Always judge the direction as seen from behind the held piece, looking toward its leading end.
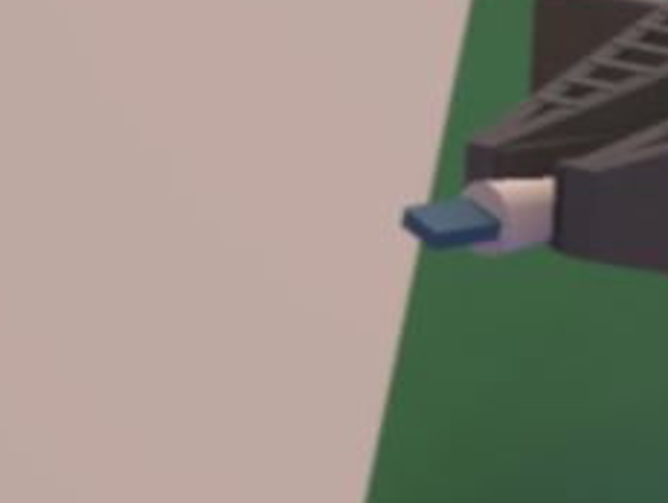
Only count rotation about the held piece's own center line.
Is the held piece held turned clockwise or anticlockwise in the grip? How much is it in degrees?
18 degrees anticlockwise
